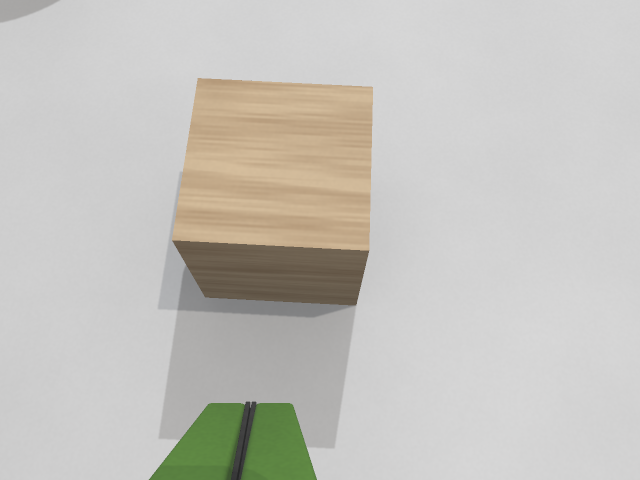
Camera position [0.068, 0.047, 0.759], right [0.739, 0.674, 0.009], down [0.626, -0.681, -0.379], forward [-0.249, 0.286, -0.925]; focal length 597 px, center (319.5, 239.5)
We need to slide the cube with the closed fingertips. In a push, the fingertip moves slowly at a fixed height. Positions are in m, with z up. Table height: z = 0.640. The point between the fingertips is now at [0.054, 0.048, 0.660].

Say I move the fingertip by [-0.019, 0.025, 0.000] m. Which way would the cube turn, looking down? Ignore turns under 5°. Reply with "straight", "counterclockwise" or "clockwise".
straight
